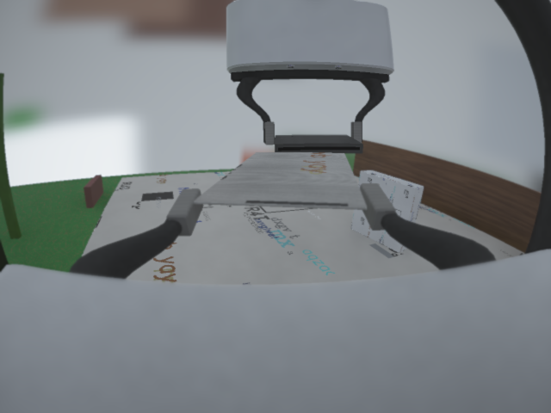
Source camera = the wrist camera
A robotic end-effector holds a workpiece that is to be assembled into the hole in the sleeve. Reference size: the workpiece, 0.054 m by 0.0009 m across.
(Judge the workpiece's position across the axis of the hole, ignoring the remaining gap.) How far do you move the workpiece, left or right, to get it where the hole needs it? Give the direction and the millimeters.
14.6 mm right

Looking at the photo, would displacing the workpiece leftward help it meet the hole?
No

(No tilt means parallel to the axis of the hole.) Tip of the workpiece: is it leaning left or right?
Right.
